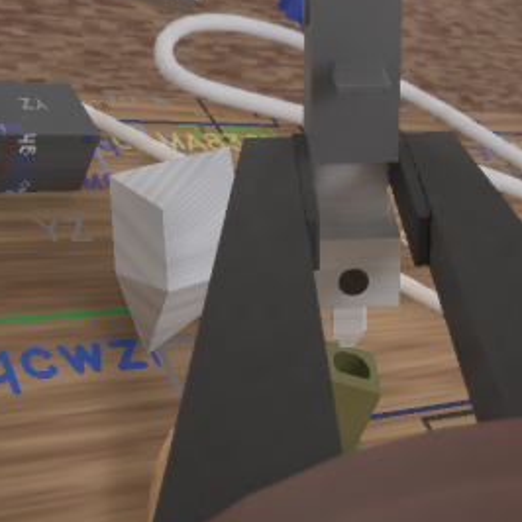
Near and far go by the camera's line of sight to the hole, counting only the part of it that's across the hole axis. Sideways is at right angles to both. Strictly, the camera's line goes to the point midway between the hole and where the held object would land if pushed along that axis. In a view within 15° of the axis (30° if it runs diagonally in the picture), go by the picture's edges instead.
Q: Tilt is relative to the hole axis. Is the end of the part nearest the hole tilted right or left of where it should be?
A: right
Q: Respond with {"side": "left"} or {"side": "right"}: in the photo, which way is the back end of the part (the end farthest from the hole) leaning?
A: {"side": "left"}
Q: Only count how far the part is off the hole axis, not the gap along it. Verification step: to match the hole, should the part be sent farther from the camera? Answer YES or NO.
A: YES
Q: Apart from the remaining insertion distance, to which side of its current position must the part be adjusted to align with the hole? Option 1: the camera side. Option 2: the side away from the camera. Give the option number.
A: 2
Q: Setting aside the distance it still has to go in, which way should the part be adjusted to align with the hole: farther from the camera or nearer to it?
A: Farther
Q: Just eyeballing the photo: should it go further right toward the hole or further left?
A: It should go further right.
